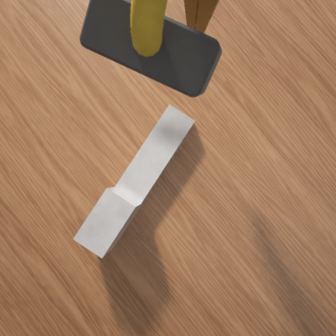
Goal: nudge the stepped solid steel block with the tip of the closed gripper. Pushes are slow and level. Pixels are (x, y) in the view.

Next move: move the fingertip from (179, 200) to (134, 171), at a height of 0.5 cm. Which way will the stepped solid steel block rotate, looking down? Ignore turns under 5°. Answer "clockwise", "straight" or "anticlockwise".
anticlockwise

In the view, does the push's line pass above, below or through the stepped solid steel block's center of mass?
Above it
